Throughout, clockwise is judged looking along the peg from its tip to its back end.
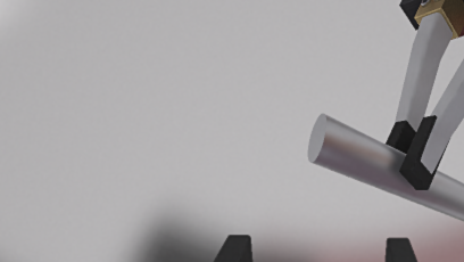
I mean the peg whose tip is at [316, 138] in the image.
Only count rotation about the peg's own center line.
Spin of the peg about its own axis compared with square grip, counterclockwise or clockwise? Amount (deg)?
Clockwise, 6.2°
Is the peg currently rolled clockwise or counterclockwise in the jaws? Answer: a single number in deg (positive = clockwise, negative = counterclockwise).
6.2
